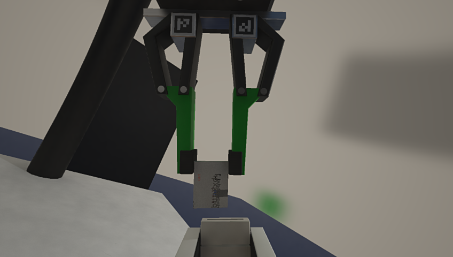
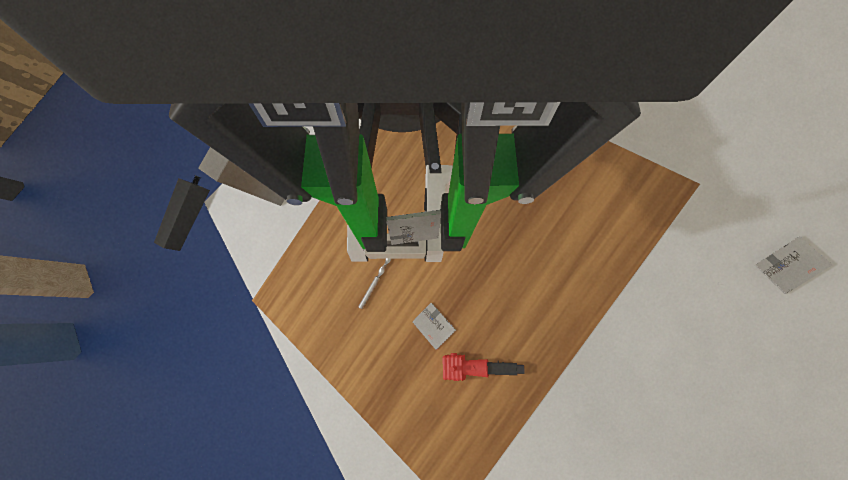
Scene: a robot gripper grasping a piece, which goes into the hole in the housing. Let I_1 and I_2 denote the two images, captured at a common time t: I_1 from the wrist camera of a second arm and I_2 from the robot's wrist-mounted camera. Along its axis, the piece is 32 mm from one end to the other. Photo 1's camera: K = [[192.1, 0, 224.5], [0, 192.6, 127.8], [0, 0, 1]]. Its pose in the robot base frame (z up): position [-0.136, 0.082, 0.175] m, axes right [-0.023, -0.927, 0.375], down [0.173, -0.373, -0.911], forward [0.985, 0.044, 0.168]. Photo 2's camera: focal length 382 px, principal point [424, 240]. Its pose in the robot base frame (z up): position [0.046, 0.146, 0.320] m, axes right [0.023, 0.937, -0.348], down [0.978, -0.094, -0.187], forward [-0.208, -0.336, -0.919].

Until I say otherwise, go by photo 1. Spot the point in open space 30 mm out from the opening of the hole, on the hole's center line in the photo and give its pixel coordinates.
[225, 174]
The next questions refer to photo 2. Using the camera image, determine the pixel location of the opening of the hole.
[395, 243]
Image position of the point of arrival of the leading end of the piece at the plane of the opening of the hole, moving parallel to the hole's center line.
[414, 242]
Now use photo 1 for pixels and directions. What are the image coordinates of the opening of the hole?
[225, 219]
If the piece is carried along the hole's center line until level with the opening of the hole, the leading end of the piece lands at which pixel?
[210, 219]
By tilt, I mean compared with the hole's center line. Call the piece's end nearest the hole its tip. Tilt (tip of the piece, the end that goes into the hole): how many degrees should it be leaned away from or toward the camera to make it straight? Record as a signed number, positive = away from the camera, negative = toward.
-10°
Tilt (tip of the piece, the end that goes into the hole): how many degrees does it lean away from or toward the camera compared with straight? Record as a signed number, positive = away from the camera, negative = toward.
10°
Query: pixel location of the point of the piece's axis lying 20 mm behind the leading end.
[211, 178]
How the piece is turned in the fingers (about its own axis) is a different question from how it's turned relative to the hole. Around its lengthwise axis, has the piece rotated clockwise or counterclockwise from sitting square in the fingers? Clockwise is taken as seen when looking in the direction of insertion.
Counterclockwise
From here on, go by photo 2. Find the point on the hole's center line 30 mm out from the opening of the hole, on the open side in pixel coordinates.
[392, 233]
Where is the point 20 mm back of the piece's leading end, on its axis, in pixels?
[414, 225]
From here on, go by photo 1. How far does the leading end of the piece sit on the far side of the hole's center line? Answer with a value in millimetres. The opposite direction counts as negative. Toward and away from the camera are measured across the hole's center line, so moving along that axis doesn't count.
-0.3
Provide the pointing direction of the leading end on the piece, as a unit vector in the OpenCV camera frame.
[-0.02, 1.00, -0.05]
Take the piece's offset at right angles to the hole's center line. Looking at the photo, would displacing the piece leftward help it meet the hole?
No
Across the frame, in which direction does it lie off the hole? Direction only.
left
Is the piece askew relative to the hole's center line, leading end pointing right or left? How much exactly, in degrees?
1 degree left
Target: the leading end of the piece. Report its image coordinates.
[210, 207]
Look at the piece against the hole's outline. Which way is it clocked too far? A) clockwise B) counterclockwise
B
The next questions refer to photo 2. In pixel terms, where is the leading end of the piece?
[414, 239]
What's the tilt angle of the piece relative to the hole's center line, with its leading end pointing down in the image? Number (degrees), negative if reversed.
10
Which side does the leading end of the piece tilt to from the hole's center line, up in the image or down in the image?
Down
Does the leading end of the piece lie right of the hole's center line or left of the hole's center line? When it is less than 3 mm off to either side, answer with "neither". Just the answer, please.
Right
